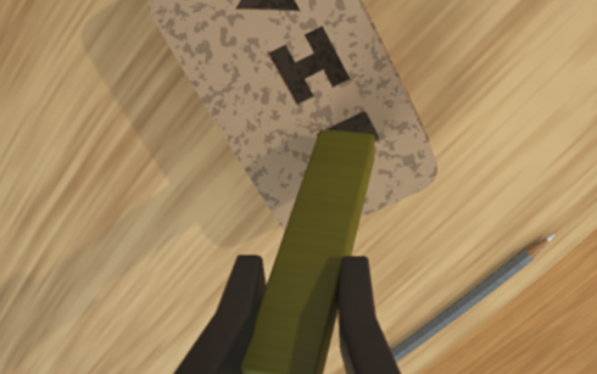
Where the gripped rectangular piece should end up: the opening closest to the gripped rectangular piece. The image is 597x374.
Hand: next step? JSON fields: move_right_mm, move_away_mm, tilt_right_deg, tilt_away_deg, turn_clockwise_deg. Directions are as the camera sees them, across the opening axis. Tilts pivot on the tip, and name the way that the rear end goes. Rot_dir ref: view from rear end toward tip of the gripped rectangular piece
{"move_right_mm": 0.0, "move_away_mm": 0.0, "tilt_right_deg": 12, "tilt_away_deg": -19, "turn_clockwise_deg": -27}

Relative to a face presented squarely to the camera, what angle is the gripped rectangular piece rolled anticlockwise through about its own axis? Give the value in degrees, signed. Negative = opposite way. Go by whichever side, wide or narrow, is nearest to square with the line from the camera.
14
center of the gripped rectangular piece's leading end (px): (347, 144)
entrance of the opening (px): (347, 137)
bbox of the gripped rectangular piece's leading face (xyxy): [319, 128, 375, 159]
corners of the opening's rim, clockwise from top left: (315, 134), (364, 111), (379, 139), (330, 161)
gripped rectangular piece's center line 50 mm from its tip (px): (316, 250)
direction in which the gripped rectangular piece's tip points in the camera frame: [0.17, -0.70, 0.70]
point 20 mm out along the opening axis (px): (347, 158)
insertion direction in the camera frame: [-0.04, -0.45, 0.89]
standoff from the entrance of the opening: 6.8 mm
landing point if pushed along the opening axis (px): (347, 137)
